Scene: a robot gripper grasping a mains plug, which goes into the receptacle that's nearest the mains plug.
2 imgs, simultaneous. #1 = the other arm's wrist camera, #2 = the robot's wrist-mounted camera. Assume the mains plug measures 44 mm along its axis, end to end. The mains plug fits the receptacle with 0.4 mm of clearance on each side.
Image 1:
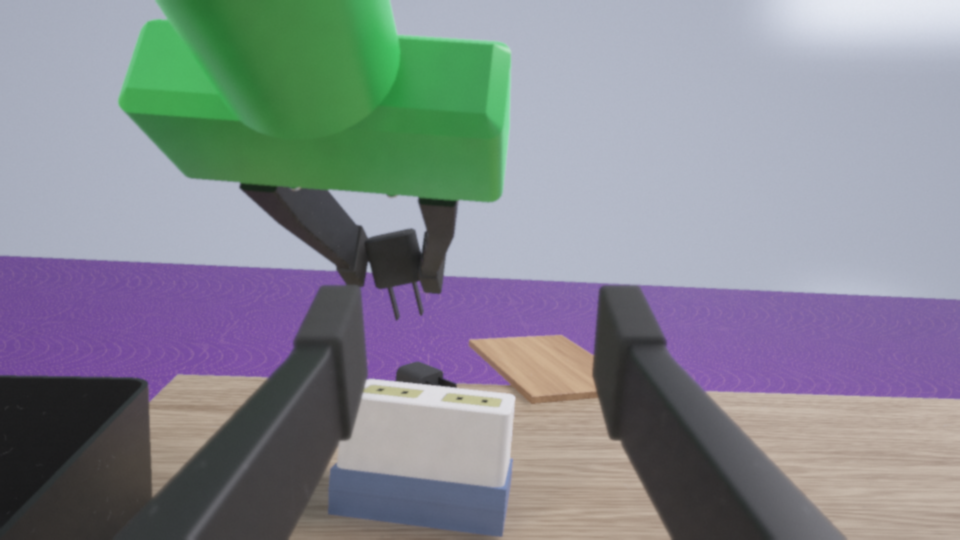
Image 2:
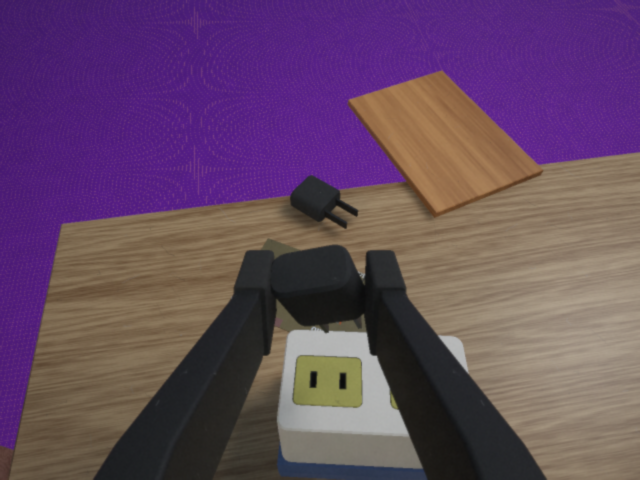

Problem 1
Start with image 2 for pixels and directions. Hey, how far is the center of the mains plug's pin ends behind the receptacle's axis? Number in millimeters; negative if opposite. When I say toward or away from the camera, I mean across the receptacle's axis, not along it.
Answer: 3
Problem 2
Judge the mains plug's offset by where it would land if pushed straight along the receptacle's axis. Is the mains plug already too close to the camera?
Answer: No
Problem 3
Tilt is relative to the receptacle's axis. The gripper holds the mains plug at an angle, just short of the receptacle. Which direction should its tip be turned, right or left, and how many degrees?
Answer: Left, 16 degrees
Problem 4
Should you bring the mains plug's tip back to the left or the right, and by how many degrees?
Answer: The left, 16°
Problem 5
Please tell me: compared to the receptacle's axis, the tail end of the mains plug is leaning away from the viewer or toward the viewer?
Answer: toward
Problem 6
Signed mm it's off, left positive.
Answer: -5 mm
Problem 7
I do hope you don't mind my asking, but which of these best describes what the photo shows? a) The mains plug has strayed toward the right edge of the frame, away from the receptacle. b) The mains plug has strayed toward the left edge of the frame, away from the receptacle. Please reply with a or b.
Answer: a
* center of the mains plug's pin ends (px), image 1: (410, 316)
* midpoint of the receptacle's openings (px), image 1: (392, 391)
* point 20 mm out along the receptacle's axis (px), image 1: (395, 352)
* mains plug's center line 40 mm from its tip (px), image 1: (391, 241)
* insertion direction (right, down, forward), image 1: [-0.09, 1.00, 0.01]
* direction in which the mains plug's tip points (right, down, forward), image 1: [0.21, 0.96, 0.20]
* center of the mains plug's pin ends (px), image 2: (343, 323)
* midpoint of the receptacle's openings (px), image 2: (328, 380)
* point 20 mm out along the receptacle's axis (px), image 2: (328, 355)
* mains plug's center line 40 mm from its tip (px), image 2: (311, 274)
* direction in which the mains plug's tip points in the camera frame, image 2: [0.28, 0.52, 0.81]
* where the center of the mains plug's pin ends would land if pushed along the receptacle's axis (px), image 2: (340, 374)
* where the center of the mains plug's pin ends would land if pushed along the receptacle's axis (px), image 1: (403, 391)
